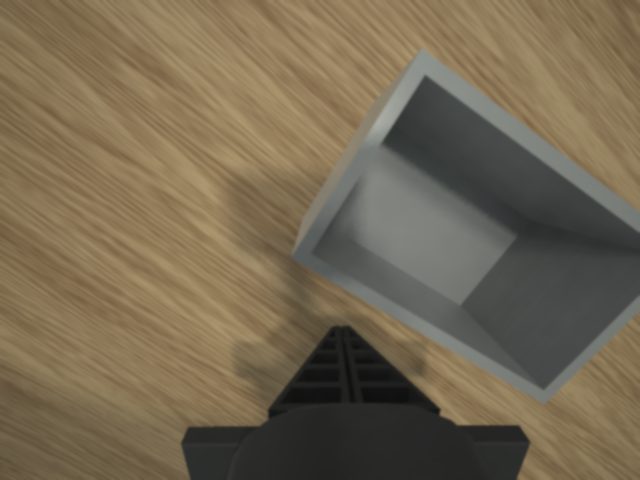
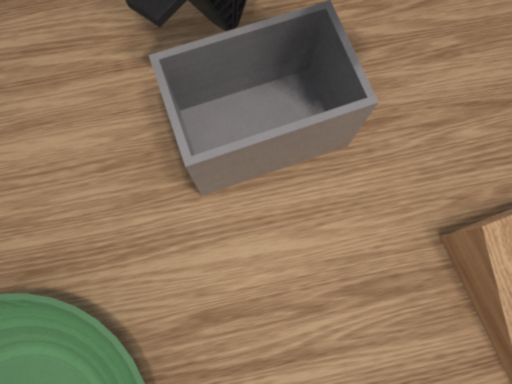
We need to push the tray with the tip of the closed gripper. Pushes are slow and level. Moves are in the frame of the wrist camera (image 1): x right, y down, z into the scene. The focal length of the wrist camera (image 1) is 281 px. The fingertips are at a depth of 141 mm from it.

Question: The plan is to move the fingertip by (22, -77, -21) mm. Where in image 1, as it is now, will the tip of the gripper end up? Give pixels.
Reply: (396, 173)

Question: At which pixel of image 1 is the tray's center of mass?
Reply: (442, 228)

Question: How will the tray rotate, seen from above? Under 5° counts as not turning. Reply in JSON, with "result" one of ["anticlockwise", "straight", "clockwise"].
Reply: {"result": "clockwise"}

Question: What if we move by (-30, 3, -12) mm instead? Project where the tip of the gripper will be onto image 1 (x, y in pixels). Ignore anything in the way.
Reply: (276, 352)
